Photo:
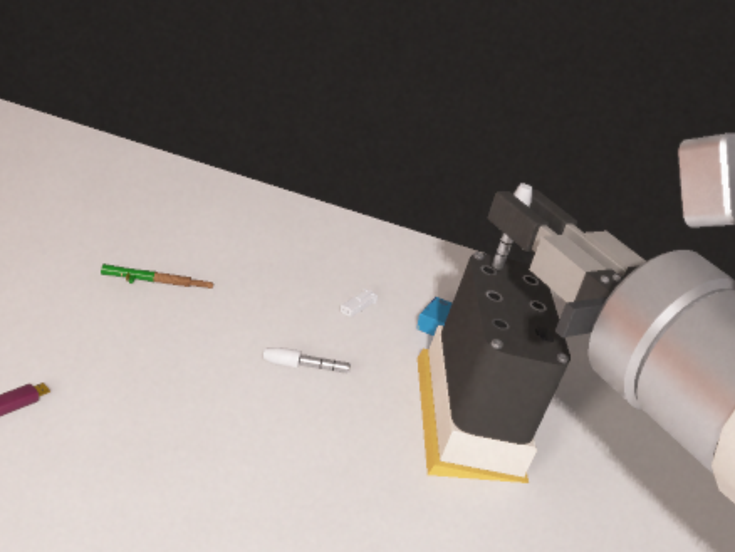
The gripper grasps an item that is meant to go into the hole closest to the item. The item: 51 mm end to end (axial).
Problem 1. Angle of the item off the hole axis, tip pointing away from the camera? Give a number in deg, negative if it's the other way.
-2
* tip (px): x=497, y=267
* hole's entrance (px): x=488, y=270
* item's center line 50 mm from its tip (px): x=525, y=187
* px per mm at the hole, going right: 1.8
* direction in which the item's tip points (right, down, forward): [-0.24, 0.85, 0.46]
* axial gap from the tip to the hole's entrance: 2 mm
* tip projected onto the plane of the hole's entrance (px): x=495, y=271
